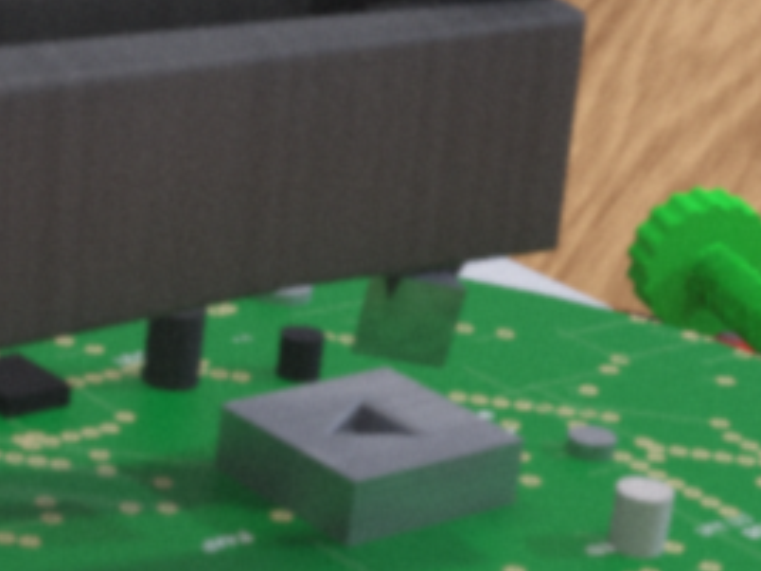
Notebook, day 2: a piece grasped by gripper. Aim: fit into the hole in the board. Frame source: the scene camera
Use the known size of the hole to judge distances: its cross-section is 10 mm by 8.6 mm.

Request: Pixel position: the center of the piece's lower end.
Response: (394, 348)

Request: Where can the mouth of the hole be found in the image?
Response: (372, 421)

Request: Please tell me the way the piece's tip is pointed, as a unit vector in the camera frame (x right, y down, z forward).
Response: [-0.18, 0.82, 0.54]

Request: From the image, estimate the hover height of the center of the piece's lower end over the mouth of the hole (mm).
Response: 11.9 mm

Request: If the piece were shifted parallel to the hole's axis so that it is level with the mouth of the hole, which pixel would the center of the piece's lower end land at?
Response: (379, 457)

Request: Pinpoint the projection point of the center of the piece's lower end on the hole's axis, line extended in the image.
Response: (386, 314)

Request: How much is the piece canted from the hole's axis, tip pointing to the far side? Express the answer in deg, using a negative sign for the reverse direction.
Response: +6.9

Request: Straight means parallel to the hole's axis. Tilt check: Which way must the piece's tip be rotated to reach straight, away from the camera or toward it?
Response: The tip must be rotated 6.9° toward the camera.

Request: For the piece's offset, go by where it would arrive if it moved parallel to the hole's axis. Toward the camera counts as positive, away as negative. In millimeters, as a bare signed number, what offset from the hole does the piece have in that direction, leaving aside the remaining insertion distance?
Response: 9.0

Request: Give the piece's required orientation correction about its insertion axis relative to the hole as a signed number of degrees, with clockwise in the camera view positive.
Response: -6.3°

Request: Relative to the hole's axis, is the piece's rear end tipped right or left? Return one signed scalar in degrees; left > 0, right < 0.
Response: -7.2

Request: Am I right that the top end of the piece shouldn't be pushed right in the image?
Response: Yes
